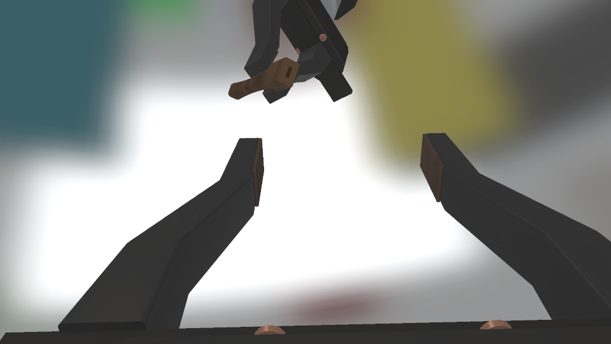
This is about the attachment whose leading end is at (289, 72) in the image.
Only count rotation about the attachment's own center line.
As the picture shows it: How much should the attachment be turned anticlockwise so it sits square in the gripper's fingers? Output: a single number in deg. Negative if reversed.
-28
